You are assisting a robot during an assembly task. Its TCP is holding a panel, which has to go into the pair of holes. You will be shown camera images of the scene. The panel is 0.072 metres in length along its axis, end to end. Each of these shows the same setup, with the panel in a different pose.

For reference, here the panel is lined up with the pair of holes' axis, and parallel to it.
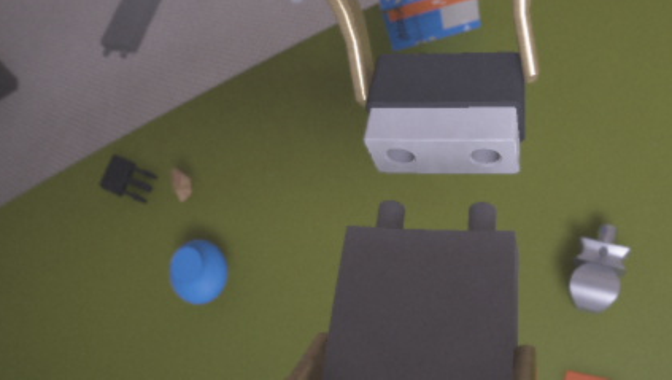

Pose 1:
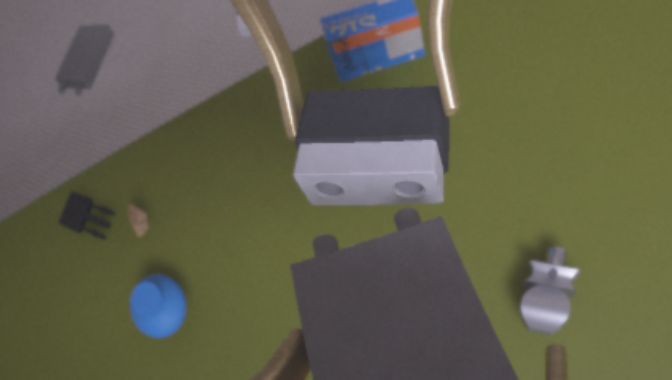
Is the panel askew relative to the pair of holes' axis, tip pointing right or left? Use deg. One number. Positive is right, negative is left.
-16.3
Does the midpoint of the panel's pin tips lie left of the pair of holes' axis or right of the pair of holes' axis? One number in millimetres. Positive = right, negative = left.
0.1
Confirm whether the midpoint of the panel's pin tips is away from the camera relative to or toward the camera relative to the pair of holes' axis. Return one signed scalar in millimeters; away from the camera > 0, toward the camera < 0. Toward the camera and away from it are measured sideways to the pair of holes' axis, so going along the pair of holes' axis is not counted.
0.0

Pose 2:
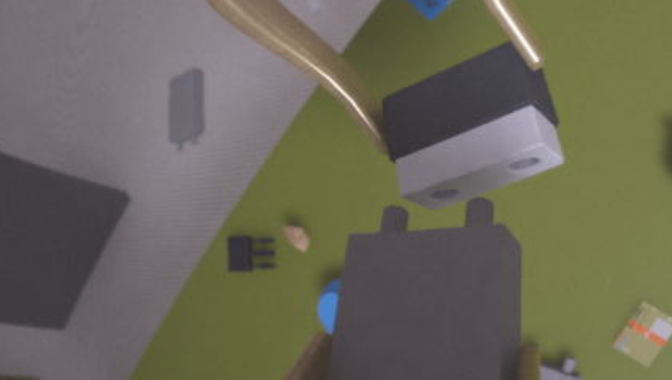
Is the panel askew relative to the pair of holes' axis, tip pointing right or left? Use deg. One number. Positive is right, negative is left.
14.2
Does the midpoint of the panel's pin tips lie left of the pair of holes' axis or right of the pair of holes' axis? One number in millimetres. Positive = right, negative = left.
-12.0
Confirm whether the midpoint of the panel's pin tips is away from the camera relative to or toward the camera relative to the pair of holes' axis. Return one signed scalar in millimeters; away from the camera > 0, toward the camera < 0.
2.1

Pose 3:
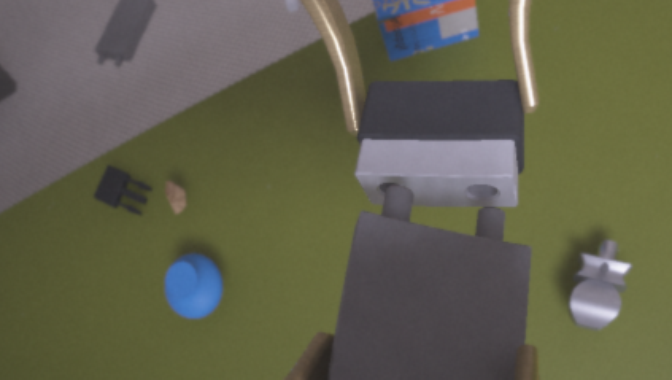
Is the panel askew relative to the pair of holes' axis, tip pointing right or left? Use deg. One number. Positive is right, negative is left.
2.5
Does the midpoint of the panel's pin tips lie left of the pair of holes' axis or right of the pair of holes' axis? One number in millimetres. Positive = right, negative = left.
2.4
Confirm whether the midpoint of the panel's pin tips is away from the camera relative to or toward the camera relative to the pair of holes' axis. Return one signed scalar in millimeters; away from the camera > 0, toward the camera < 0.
-4.5

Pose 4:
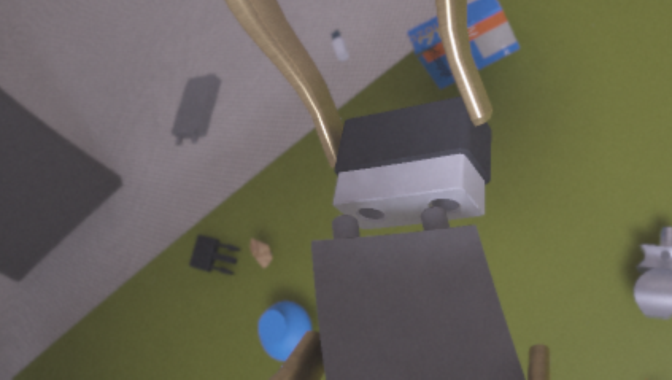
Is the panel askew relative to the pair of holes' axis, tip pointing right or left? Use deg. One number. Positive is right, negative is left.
-14.1
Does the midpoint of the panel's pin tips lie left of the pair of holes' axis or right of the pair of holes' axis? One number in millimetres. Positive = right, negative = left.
-4.3
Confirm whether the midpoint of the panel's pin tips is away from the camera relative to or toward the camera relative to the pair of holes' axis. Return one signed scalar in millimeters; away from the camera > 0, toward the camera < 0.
-7.1

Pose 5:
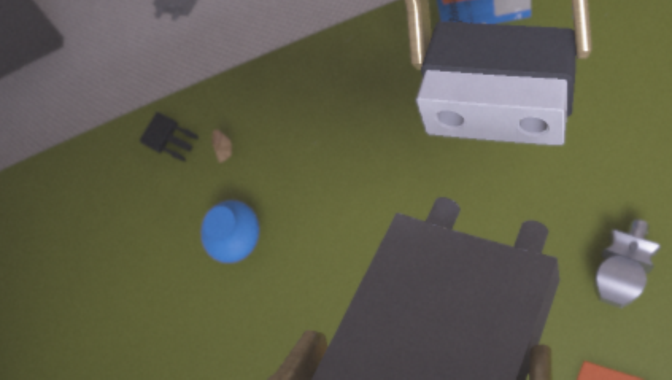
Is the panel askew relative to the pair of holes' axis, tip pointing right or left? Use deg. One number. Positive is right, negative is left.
11.0
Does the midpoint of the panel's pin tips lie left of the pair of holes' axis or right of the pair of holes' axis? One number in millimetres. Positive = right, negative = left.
4.2
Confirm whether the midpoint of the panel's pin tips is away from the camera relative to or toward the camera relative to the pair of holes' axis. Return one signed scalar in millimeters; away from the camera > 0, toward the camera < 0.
0.6

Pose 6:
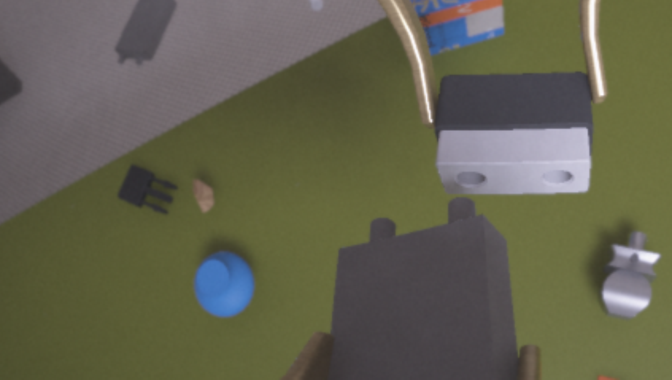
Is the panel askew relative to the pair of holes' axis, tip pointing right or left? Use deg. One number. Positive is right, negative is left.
-5.1
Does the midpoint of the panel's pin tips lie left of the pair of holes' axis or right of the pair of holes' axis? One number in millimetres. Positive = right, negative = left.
-22.5

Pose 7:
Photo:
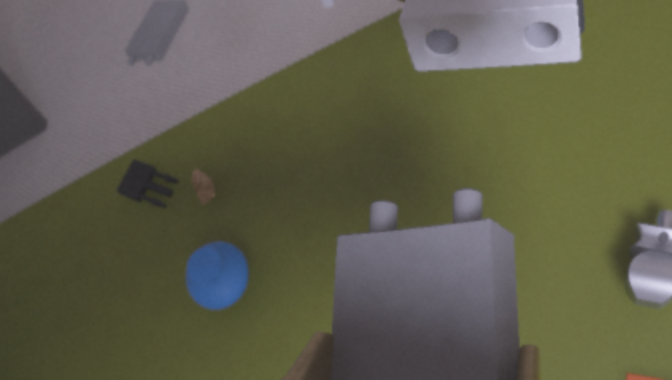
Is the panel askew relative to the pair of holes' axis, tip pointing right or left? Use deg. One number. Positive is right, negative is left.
-6.6
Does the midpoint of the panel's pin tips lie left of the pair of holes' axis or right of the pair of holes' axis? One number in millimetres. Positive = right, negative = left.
-9.5
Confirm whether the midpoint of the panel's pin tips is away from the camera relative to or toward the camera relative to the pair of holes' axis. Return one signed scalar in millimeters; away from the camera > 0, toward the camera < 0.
33.2
